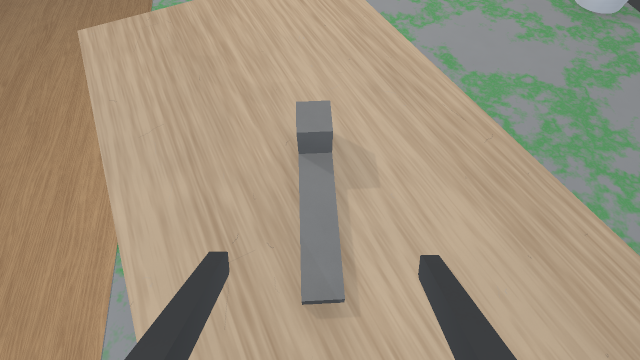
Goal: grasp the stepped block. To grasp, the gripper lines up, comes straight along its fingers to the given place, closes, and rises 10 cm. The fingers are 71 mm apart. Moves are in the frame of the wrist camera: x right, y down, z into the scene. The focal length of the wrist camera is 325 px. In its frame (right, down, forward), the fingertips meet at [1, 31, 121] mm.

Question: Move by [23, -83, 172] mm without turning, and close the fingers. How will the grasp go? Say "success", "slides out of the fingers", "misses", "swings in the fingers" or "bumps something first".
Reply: bumps something first

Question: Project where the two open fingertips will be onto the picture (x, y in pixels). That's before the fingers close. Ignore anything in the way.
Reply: [307, 122] and [386, 123]

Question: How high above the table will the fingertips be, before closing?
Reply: 25 mm

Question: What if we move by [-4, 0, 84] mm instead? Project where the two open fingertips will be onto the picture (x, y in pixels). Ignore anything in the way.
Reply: [259, 228] and [372, 230]

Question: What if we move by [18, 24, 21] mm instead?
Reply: [282, 304] and [445, 307]

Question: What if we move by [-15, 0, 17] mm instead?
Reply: [205, 251] and [372, 254]

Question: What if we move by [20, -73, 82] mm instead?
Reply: [298, 112] and [411, 113]

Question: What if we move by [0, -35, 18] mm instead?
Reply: [240, 170] and [406, 172]

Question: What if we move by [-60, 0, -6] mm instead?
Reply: [55, 265] and [253, 268]

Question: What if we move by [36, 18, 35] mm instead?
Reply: [324, 281] and [472, 283]
